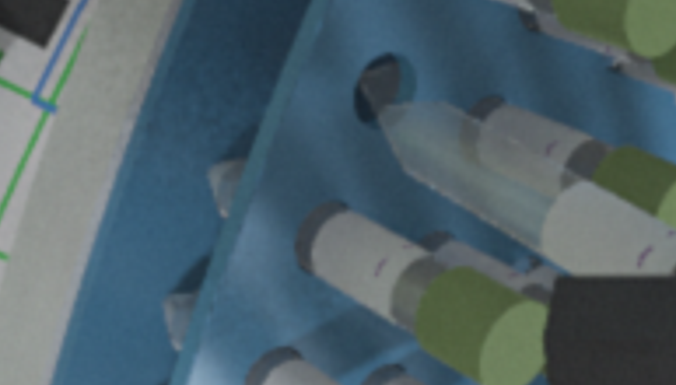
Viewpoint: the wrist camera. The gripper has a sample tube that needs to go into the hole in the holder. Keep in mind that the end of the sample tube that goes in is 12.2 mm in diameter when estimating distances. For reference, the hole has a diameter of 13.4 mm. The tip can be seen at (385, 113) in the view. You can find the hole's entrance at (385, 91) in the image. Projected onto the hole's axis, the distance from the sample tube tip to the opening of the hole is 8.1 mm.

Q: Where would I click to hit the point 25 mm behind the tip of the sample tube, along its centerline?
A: (488, 173)
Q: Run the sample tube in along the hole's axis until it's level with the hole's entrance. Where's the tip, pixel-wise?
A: (356, 100)
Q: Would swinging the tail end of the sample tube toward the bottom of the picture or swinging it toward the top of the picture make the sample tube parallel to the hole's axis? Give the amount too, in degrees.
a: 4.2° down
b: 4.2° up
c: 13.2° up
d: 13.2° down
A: b
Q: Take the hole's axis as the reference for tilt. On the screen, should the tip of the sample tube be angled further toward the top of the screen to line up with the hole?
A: No
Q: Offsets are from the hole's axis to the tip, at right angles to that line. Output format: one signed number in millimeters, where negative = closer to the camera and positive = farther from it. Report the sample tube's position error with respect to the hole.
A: -5.0
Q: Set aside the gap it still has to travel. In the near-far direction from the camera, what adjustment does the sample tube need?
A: Move it farther from the camera.
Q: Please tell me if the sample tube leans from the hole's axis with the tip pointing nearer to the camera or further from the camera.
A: nearer
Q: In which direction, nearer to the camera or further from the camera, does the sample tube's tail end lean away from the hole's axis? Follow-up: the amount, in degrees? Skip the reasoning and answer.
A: further, 3.8°
